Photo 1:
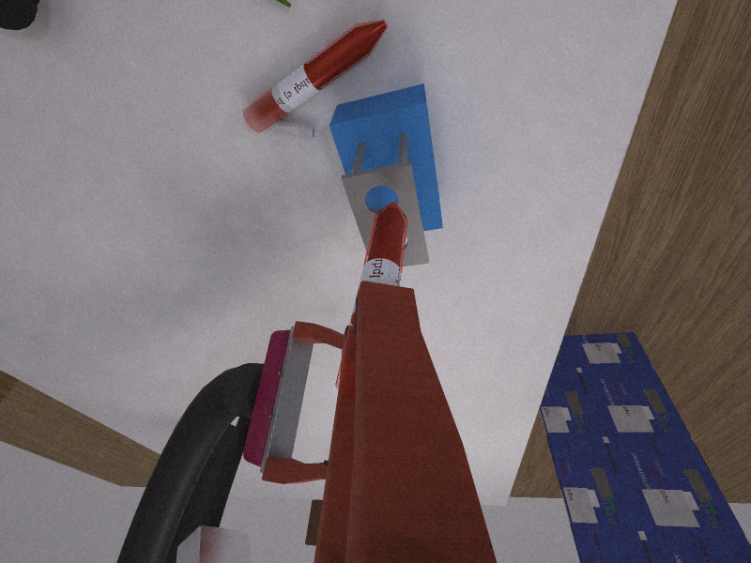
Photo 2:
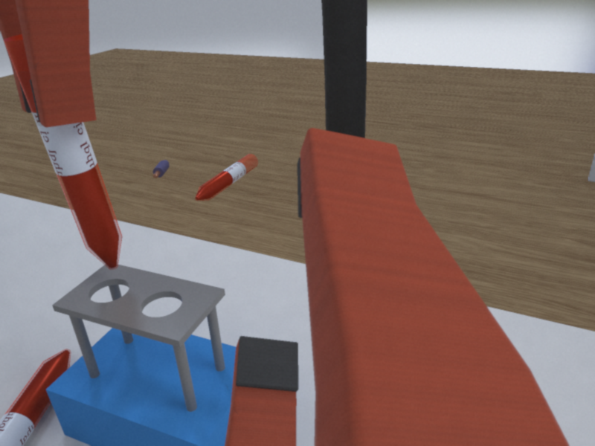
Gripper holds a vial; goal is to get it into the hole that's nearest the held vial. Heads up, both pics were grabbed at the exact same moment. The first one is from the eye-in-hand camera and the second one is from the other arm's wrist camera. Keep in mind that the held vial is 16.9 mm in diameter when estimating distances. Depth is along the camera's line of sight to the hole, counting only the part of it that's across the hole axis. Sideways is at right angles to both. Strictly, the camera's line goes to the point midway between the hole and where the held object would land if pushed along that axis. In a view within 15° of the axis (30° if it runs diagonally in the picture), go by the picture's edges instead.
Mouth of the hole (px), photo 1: (381, 200)
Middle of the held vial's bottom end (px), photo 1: (393, 205)
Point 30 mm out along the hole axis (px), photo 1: (378, 234)
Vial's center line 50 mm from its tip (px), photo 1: (382, 268)
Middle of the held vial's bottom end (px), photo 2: (113, 267)
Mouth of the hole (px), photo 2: (109, 290)
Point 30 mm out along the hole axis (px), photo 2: (93, 236)
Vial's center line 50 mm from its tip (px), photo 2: (79, 174)
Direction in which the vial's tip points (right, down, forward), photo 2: [0.10, 0.85, 0.52]
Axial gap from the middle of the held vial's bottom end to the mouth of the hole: 8.3 mm
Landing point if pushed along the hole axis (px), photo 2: (117, 281)
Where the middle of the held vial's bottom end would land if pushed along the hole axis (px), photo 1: (393, 196)
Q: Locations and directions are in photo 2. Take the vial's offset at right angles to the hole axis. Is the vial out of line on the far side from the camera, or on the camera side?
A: On the far side from the camera, 5.7 mm.
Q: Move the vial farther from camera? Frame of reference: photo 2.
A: No
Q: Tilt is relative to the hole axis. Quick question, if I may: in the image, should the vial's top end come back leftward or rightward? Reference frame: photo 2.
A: It should come back 4° rightward.
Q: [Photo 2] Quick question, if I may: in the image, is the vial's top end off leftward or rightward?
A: It is off 4° leftward.
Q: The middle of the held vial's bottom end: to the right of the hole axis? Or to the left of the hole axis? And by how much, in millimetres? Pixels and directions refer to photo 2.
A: Right, 4.7 mm
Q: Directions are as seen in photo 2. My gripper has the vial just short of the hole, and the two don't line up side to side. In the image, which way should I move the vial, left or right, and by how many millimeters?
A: Left, 4.7 mm
